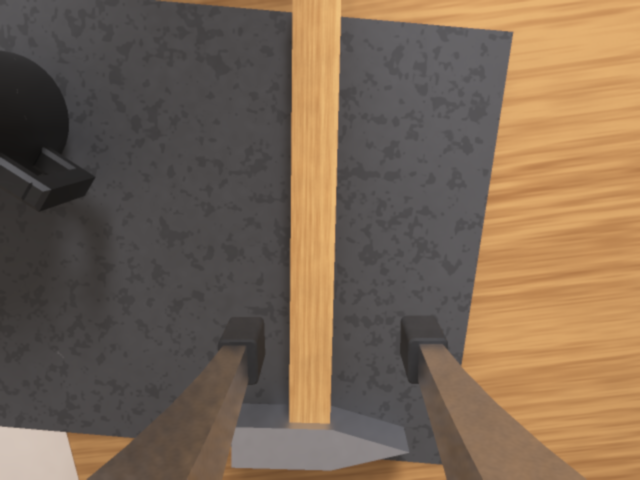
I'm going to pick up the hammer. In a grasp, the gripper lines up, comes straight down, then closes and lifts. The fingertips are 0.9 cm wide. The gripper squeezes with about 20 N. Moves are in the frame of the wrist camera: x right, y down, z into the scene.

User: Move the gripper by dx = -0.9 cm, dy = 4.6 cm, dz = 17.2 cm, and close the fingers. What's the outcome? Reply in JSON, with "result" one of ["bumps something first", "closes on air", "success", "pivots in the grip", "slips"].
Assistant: {"result": "success"}
